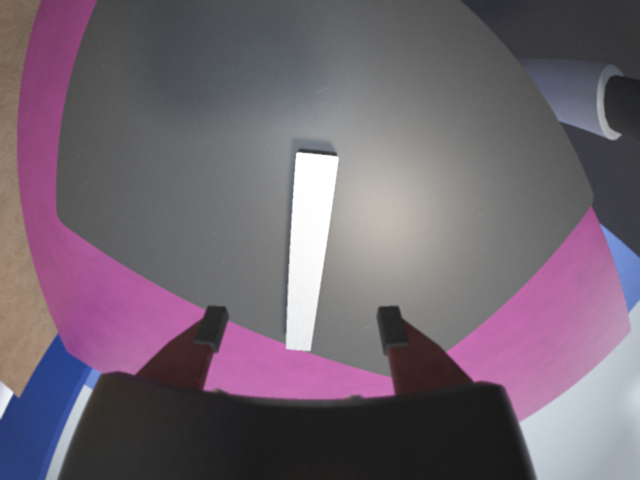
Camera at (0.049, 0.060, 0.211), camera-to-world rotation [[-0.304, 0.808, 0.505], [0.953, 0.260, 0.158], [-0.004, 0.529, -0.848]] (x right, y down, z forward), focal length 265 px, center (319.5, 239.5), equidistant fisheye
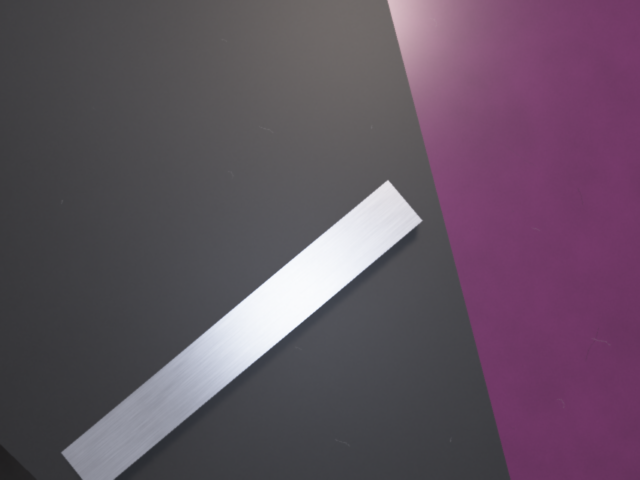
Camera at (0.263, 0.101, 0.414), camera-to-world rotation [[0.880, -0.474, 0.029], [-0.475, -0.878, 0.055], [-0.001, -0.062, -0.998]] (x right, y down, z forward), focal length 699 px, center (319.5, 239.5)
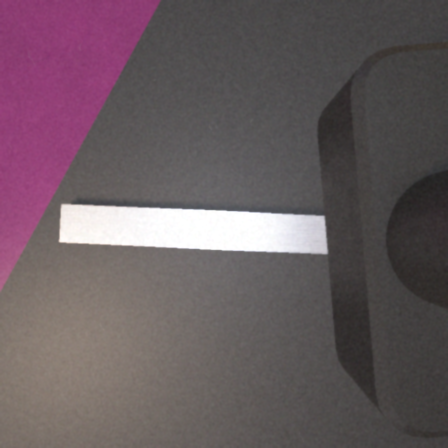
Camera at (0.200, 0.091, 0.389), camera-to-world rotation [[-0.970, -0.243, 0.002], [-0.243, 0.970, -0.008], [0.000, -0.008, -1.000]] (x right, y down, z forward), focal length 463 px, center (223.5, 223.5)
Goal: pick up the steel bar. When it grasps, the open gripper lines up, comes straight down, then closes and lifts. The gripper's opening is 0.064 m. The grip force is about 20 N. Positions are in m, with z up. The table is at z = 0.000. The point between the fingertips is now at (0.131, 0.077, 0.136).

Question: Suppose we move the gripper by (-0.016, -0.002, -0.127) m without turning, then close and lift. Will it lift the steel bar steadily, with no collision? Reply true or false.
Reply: false
